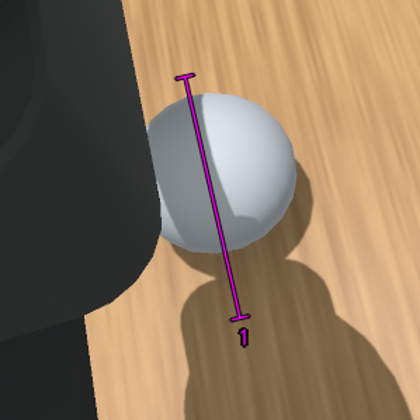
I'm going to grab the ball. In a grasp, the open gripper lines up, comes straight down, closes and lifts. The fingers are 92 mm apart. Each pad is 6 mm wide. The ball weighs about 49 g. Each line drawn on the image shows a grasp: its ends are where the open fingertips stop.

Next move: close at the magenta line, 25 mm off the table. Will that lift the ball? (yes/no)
yes
